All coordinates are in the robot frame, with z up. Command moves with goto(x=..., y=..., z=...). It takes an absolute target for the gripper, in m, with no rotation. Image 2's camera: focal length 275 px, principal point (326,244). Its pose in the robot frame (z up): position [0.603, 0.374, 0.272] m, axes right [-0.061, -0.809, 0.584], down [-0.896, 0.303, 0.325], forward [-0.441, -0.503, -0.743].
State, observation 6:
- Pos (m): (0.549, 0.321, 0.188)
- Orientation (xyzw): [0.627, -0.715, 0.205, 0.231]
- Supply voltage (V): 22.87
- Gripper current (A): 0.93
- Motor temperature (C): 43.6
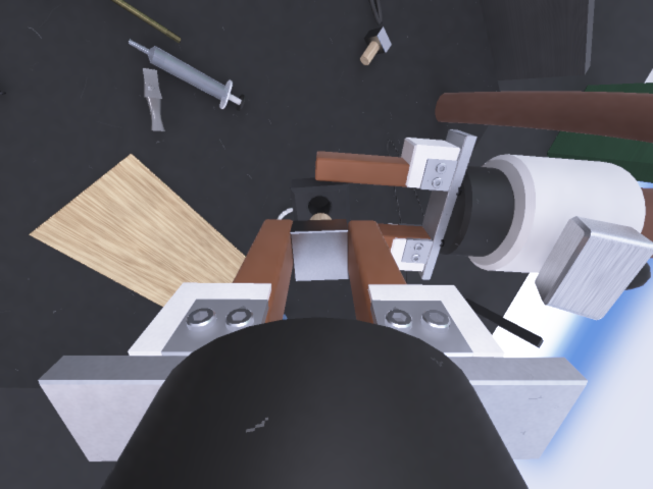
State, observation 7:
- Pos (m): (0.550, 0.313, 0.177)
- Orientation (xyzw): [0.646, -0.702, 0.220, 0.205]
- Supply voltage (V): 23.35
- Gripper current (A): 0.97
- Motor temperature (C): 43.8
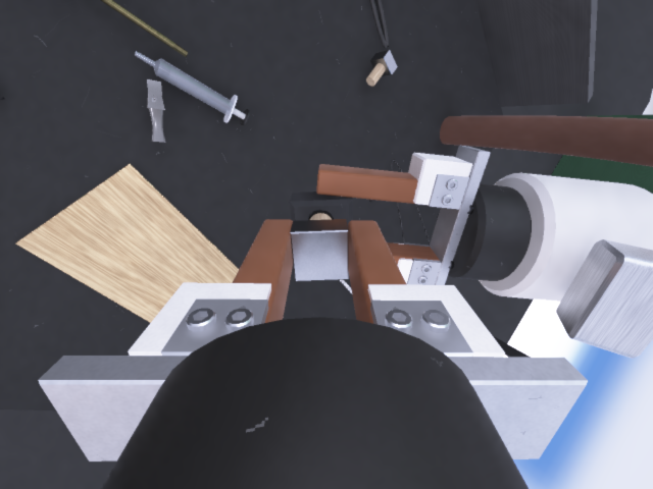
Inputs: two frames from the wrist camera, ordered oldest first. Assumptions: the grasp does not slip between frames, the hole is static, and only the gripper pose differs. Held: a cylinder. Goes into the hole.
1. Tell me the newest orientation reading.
[0.646, -0.702, 0.220, 0.205]
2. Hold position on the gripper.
goto(x=0.550, y=0.313, z=0.177)
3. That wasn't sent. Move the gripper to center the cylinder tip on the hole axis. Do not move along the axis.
goto(x=0.550, y=0.313, z=0.177)
